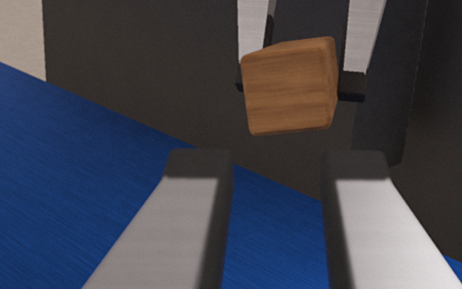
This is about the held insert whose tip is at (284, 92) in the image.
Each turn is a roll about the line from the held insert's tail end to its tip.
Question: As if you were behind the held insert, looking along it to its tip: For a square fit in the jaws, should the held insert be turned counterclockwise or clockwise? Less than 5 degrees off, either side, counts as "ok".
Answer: counterclockwise
